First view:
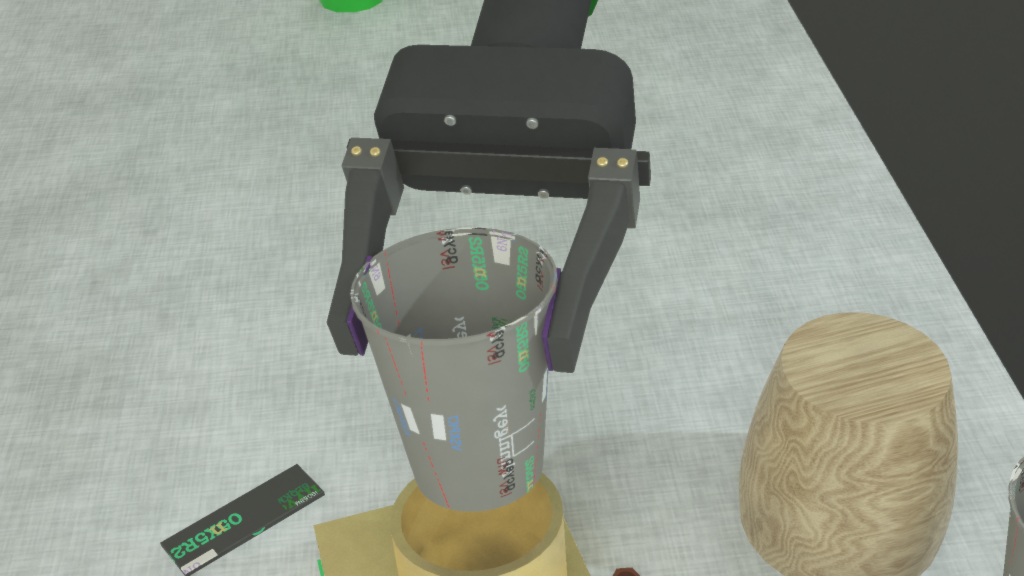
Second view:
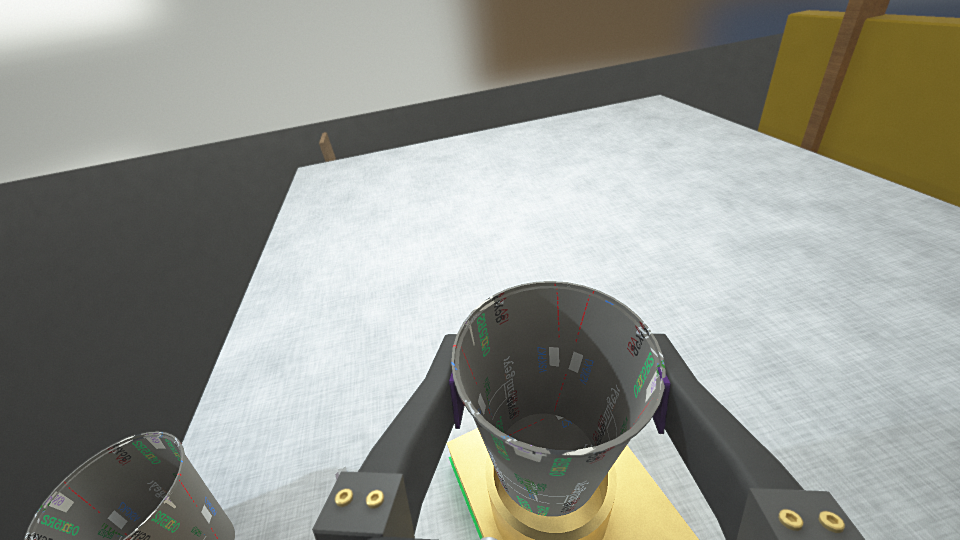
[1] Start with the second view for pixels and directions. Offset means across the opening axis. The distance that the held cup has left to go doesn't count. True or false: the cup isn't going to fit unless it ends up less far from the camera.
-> False
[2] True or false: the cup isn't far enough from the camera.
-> True
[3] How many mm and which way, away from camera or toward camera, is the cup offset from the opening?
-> 5.1 mm toward the camera.
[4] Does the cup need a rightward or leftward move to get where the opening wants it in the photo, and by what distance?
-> Rightward, 1.4 mm
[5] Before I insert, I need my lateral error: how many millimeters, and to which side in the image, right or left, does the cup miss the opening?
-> 1.4 mm, left
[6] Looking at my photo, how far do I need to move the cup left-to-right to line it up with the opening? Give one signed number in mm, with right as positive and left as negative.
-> +1.4 mm
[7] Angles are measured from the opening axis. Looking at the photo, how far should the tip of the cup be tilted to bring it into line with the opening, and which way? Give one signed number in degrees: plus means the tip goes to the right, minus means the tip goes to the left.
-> 1.6°
